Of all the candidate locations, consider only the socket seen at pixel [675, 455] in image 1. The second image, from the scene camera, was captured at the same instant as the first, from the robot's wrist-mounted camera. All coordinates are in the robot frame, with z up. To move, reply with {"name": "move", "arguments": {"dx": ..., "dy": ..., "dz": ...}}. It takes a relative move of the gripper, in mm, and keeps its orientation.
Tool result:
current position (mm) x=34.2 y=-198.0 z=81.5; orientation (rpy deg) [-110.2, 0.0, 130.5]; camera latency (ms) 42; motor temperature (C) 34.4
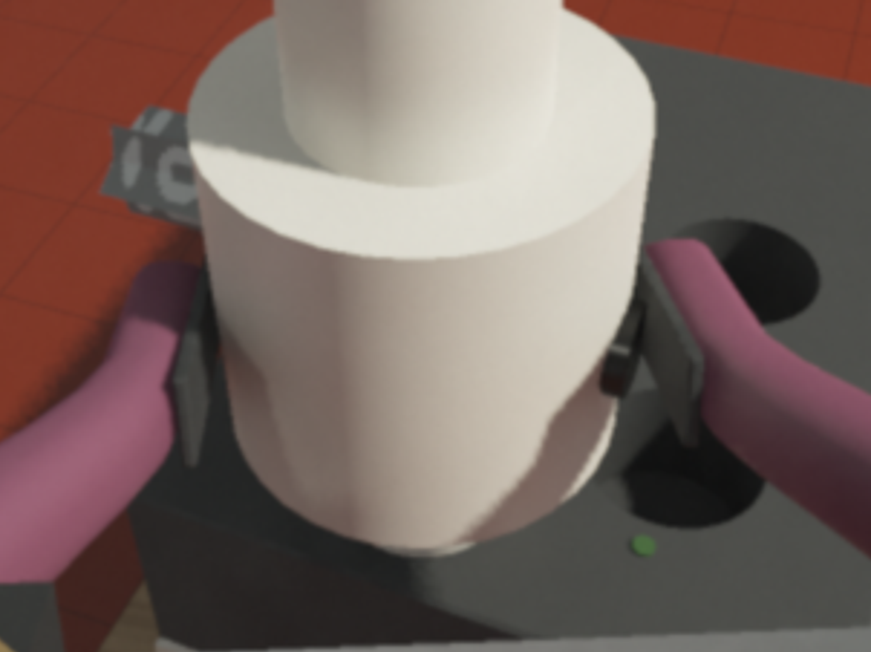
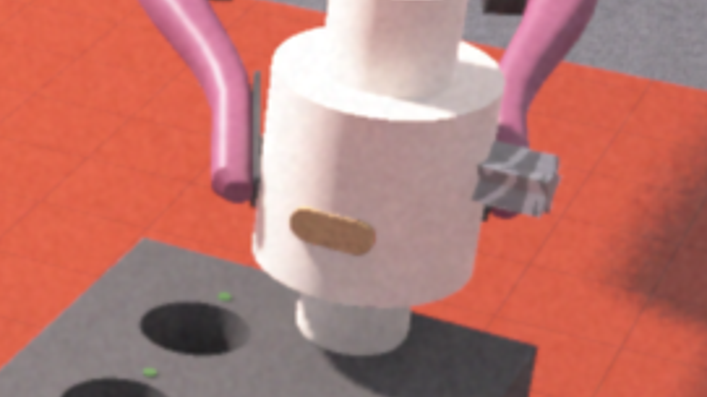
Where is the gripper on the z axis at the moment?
81.5
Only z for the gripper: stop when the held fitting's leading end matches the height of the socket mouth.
{"name": "move", "arguments": {"dx": 0.0, "dy": 0.0, "dz": -0.2}}
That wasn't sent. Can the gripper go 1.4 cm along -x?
{"name": "move", "arguments": {"dx": -14.0, "dy": 0.0, "dz": 0.0}}
